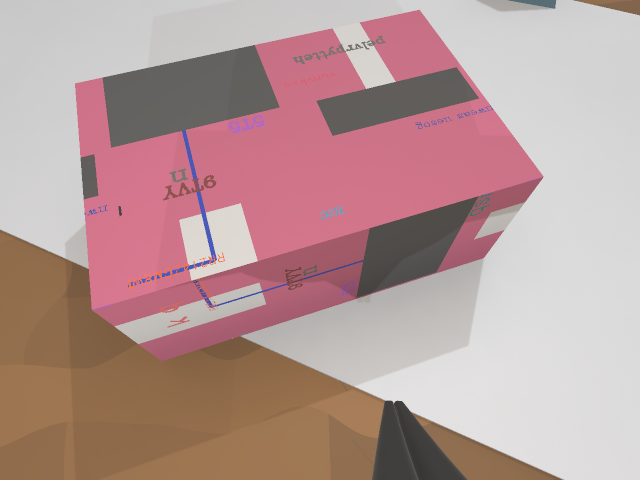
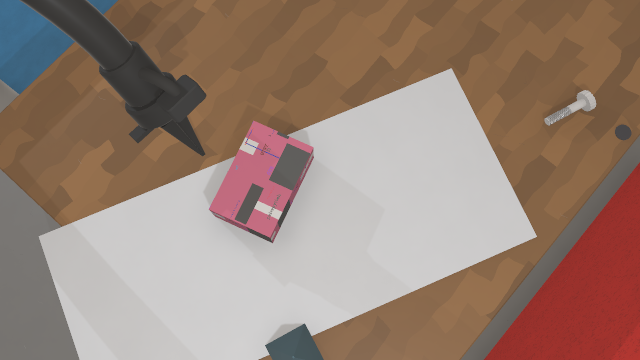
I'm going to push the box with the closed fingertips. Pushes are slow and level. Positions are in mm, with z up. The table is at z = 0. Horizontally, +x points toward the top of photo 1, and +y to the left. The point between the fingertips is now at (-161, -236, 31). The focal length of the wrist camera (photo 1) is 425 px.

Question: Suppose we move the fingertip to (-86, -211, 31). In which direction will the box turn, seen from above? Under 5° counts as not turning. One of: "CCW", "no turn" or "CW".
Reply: no turn
